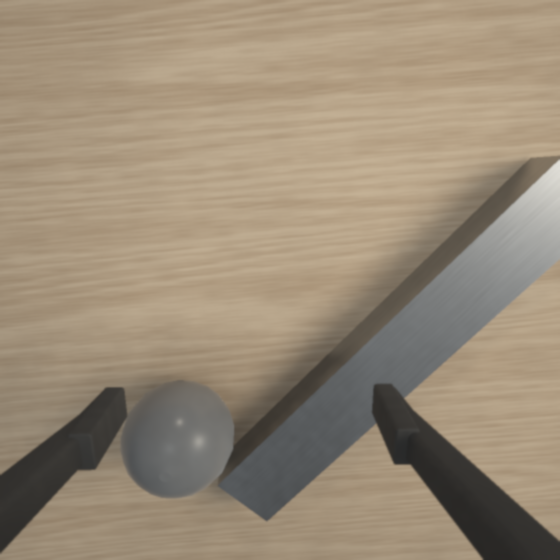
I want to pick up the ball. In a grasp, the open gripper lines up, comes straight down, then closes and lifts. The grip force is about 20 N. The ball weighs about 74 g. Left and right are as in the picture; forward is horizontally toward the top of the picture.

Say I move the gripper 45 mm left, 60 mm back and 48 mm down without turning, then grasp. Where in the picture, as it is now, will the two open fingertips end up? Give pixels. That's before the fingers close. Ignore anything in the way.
(86, 450) and (265, 447)

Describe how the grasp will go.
It's held firmly, and lifts cleanly.

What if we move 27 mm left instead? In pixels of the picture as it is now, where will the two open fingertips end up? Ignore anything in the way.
(58, 402) and (306, 399)

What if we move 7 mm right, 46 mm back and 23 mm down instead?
(166, 457) and (368, 453)

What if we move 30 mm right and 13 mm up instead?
(193, 419) and (457, 416)

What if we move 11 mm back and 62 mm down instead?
(167, 358) and (344, 356)

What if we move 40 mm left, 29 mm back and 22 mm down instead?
(65, 431) and (275, 428)

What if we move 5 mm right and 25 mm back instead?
(145, 454) and (381, 450)
